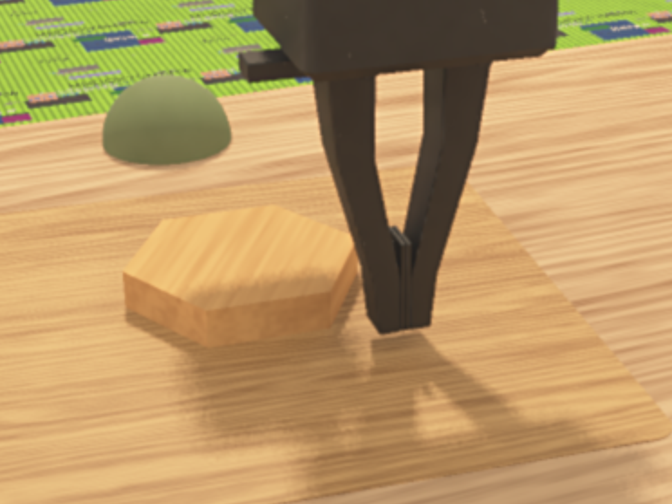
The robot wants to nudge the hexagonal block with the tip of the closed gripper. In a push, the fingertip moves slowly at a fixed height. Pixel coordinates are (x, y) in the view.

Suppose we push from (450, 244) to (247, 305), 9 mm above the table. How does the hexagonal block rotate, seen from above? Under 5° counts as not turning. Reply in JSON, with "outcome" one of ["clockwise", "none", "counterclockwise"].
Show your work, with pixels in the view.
In the view, it goes mostly left.
The center of mass is at (243, 271). Projected to the push's height, it's at (243, 266).
The push's line passes below the center of mass.
Pushing left, below the center of mass, turns it clockwise.
Answer: {"outcome": "clockwise"}
